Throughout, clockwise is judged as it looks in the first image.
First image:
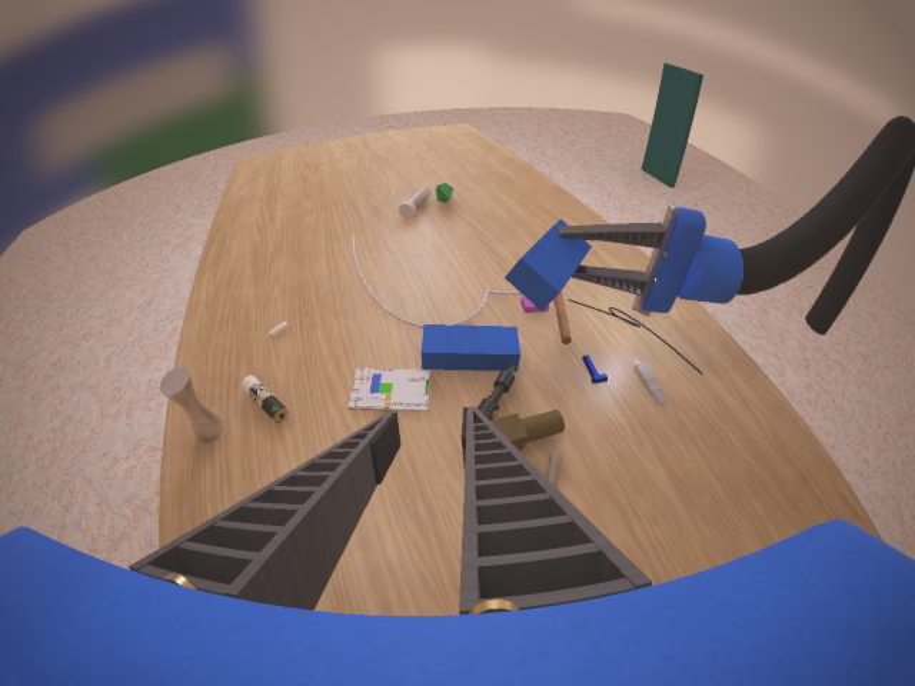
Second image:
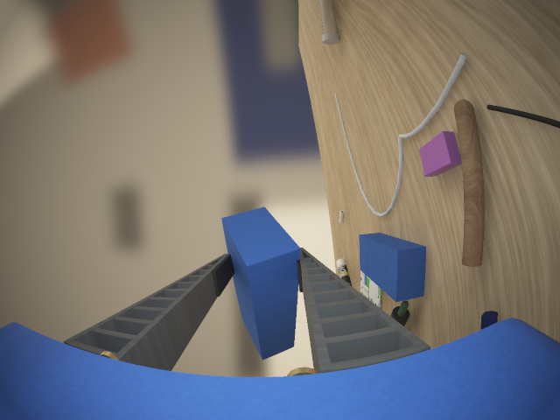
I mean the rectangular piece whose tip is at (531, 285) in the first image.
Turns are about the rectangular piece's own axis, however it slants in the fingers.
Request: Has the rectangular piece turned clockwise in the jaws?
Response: Yes
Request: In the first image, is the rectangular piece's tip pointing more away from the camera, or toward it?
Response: Toward
